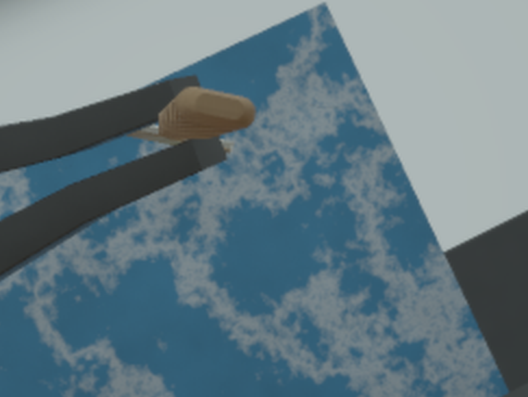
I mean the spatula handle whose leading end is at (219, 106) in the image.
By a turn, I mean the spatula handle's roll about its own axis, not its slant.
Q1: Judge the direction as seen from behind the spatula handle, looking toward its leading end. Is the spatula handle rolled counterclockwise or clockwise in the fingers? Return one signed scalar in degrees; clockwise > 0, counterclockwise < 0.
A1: -32
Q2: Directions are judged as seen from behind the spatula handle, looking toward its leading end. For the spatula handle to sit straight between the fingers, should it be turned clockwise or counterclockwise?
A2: clockwise
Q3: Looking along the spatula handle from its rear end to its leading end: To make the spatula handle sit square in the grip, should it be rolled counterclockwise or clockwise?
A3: clockwise
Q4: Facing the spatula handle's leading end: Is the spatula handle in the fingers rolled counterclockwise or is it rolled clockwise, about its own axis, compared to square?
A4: clockwise
